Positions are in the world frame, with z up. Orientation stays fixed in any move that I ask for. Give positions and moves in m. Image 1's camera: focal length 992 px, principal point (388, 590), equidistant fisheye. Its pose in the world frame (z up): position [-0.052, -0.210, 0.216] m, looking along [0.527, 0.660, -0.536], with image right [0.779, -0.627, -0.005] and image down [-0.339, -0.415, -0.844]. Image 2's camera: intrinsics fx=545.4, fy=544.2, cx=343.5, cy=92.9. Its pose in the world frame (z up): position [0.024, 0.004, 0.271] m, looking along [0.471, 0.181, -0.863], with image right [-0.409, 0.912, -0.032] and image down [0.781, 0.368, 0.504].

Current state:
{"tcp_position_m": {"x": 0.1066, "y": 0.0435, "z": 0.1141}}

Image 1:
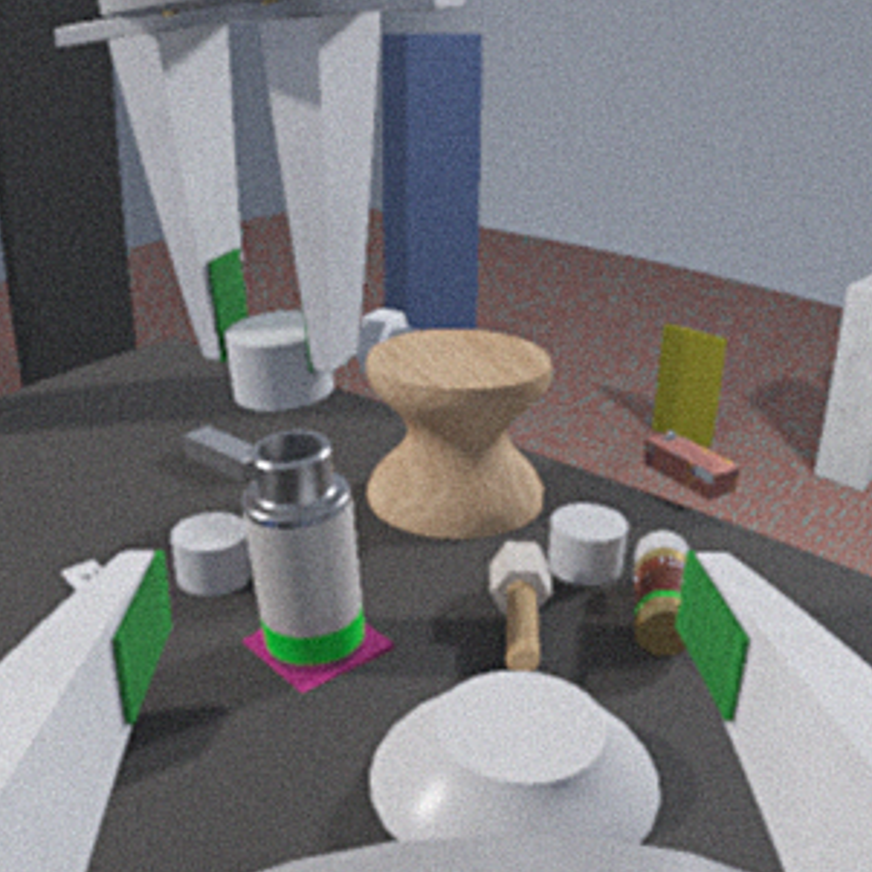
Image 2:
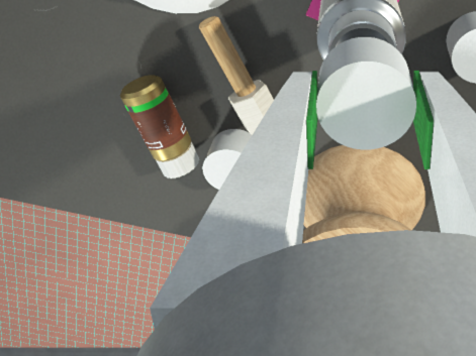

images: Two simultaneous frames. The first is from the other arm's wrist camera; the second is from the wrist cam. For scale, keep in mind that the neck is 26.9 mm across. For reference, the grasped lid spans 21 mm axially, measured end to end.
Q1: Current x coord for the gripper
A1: 0.1066 m
